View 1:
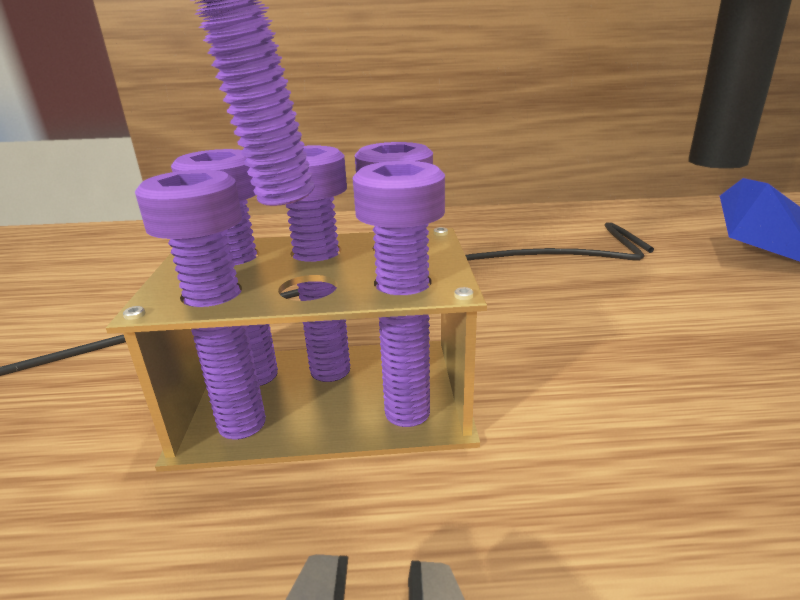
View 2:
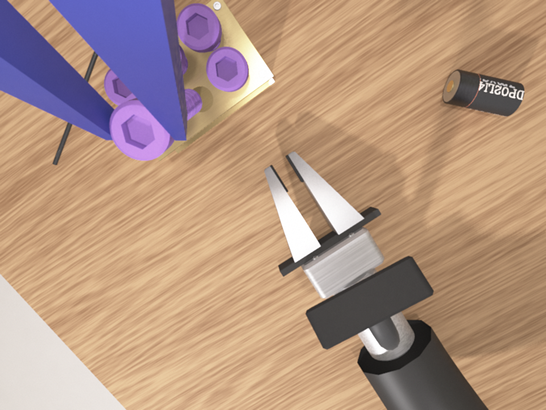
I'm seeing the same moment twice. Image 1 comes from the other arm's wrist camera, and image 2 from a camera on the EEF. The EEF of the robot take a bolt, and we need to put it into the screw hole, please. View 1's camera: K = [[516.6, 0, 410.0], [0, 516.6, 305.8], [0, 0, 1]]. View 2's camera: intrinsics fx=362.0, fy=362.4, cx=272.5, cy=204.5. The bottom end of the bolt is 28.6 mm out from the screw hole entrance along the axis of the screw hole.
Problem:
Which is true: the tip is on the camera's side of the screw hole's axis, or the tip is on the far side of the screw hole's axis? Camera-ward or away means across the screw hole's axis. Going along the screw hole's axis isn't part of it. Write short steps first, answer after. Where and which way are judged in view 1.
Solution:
Tip at (286, 193), screw hole at (308, 287)
Gap along the axis ≈ 28.6 mm
Pushed straight in, it lands at (300, 289)
Its miss has a component of 1.5 px towards the camera
Scale that way ≈ 1.46 px/mm
Offset = 1.5 / 1.46 = 1.0 mm
=> camera's side
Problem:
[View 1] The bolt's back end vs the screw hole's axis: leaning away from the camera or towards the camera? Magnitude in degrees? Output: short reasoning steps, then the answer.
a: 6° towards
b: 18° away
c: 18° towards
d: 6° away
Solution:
If it were straight, the bolt would be seen about 75° from end-on
It's seen about 69° from end-on
Its back end leans 75 - 69 = 6° towards the camera, so its tip points away from the camera
=> a
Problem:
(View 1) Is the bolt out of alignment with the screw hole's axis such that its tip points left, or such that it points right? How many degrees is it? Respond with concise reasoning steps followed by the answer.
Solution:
Tip at (286, 193)
30 mm back along its center line: (250, 73)
If it were straight, that would be at (268, 70)
The difference has a component of 18.0 px left
At about 4.37 px/mm, that's 18.0 / 4.37 = 4.1 mm
Its back end leans asin(4.1 / 30) = 8° that way, so its tip points right
=> 8° right
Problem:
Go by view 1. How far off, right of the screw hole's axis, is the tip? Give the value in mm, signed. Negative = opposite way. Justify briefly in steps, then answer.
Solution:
Tip at (286, 193), screw hole at (308, 287)
Gap along the axis ≈ 28.6 mm
Pushed straight in, it lands at (300, 289)
Its miss has a component of 8.4 px left
Scale that way ≈ 3.47 px/mm
Offset = 8.4 / 3.47 = 2.4 mm
=> -2.4
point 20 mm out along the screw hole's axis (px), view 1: (299, 222)
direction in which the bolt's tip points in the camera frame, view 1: [0.14, 0.80, 0.58]
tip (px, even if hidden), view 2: (189, 101)
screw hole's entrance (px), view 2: (200, 99)
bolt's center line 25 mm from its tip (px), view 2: (178, 108)
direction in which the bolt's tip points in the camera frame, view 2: [0.04, -0.41, 0.91]
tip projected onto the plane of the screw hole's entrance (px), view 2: (199, 102)
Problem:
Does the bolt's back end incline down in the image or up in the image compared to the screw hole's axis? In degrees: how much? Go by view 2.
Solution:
10° down
